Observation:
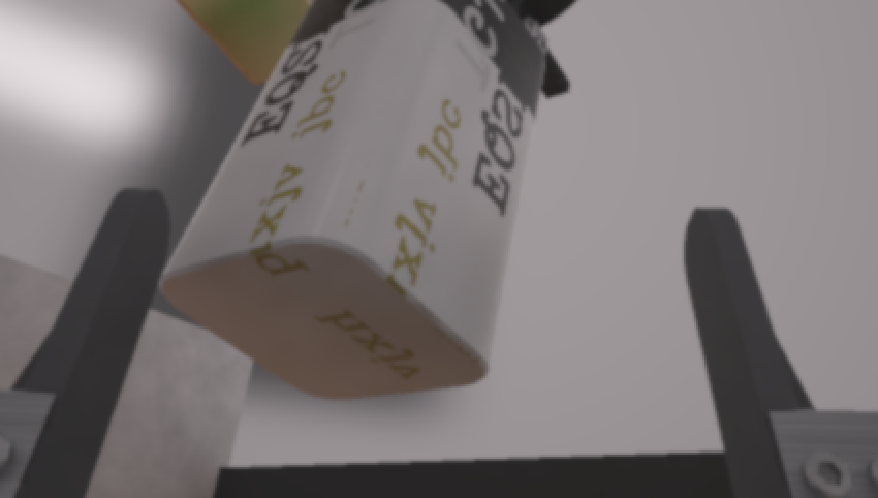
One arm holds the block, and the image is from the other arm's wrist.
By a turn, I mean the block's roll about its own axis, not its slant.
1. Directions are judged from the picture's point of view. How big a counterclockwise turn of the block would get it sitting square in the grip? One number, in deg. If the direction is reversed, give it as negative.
-3
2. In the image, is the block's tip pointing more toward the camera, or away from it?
toward
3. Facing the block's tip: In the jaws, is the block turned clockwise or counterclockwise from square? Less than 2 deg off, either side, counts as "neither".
counterclockwise
